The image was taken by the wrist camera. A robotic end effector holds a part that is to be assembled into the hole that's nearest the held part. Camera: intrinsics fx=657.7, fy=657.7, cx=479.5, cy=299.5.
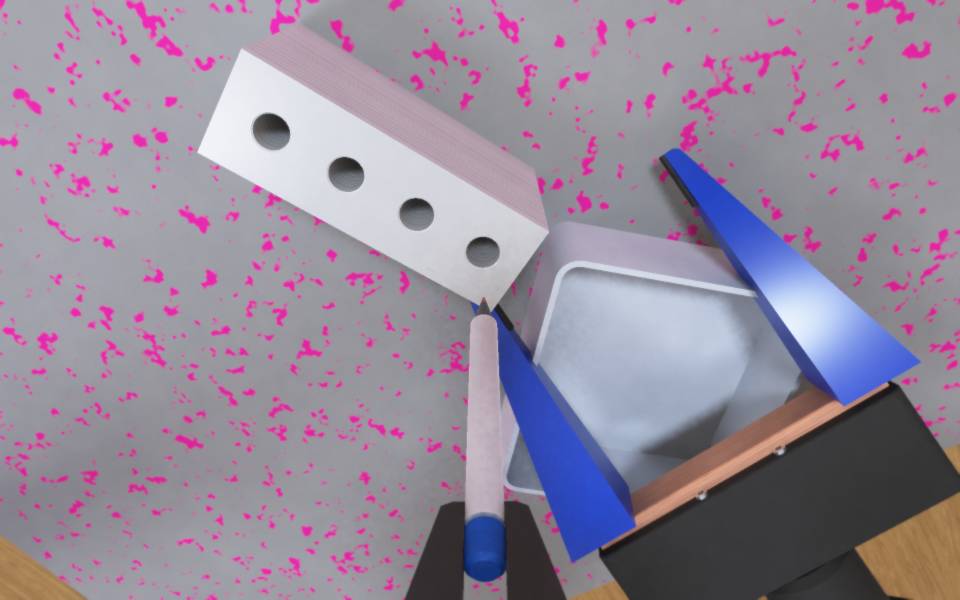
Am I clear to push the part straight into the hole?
Yes. It's lined up and straight, so push it straight in.
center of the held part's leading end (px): [483, 298]
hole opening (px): [483, 253]
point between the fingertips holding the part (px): [484, 508]
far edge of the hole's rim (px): [483, 268]
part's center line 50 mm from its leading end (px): [484, 403]
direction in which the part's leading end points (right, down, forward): [0.00, -0.48, 0.88]
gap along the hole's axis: 30 mm
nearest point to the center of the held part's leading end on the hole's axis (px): [483, 295]
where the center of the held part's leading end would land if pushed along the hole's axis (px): [483, 255]
